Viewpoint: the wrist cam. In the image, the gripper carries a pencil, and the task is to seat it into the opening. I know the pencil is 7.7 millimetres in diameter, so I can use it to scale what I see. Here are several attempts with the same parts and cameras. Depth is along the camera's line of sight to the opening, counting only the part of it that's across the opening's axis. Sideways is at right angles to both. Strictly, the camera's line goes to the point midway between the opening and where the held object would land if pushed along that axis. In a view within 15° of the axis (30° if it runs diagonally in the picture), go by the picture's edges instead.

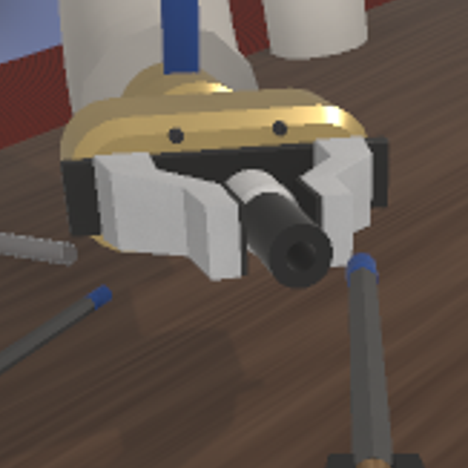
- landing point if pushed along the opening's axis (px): [348, 254]

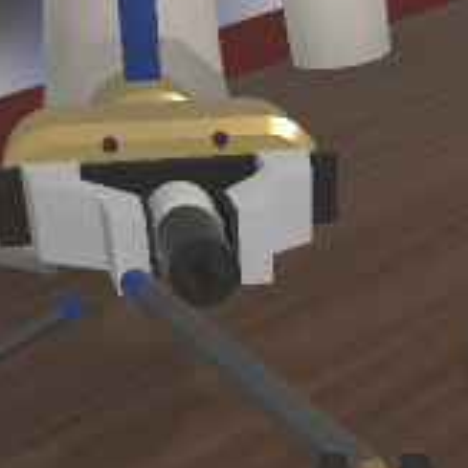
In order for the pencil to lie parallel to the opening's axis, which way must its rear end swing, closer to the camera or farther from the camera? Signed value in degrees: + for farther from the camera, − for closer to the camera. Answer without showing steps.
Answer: -4
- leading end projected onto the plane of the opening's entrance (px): [132, 280]

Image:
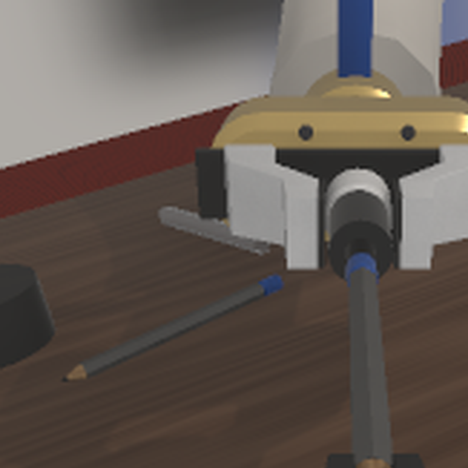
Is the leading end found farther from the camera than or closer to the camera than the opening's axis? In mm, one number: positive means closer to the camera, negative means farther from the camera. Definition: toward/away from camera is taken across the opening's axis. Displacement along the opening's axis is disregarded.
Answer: 0
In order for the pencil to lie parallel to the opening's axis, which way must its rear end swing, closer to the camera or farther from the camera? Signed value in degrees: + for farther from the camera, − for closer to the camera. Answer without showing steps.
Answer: 0
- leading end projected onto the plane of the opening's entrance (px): [360, 252]

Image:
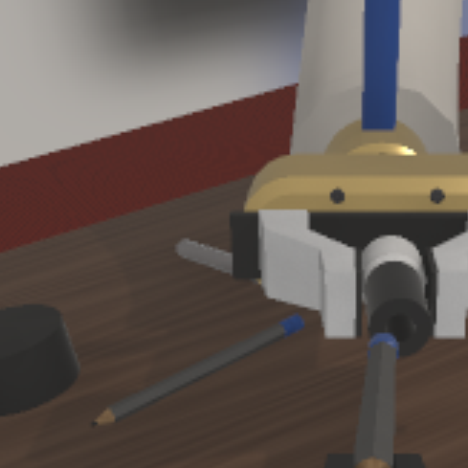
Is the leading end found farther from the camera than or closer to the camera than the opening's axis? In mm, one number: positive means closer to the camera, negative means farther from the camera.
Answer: 1
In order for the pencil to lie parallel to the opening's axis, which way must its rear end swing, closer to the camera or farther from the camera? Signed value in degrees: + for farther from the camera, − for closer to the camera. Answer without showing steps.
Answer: 12
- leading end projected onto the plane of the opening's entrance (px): [381, 328]

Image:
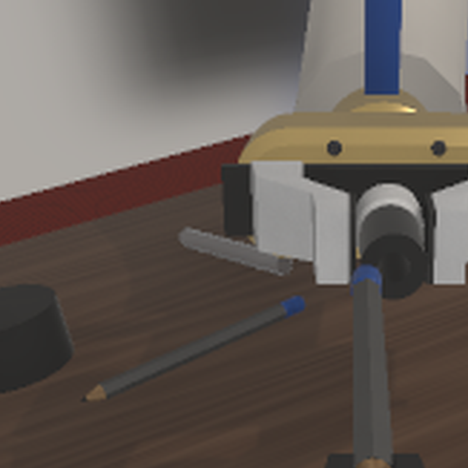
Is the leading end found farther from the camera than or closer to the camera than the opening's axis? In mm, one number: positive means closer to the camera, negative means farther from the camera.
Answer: -2
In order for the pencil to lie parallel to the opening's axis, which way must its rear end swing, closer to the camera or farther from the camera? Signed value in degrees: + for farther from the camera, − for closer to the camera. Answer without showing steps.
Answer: 0
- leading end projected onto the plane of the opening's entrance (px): [366, 276]

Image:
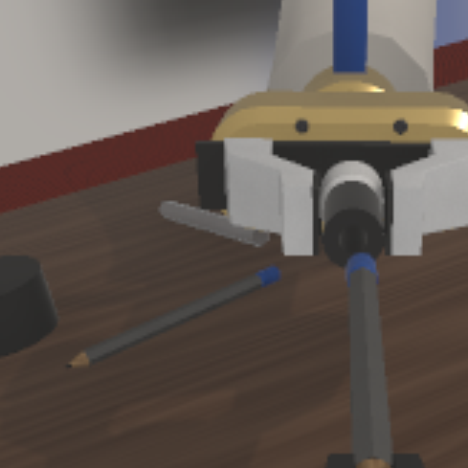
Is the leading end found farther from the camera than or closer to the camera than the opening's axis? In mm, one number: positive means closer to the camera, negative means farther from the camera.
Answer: 1
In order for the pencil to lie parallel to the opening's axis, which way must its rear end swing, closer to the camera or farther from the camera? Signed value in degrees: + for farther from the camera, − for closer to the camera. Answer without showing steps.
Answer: 0
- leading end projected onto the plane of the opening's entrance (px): [359, 237]

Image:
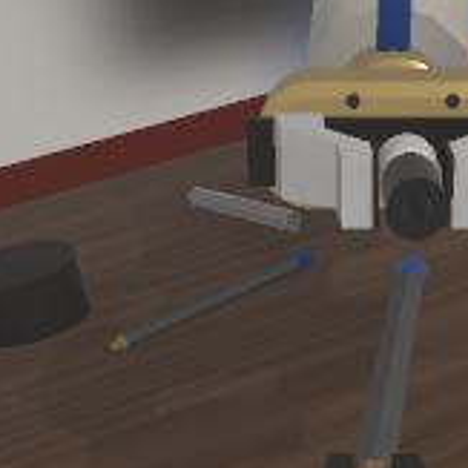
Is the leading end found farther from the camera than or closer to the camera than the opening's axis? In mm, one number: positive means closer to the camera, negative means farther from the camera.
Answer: -7
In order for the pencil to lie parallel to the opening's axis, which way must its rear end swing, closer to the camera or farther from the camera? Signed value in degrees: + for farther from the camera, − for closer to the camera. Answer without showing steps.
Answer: 2
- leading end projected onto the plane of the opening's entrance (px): [405, 238]

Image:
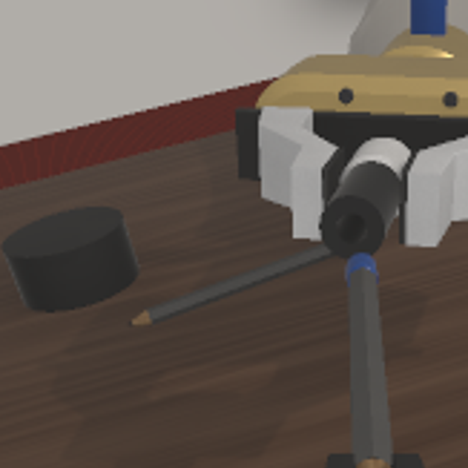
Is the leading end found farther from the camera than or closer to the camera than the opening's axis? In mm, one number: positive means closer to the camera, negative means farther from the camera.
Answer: -4
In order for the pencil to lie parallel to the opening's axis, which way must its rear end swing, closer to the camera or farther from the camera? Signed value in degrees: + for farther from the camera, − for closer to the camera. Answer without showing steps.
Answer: 8
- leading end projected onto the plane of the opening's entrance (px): [367, 253]
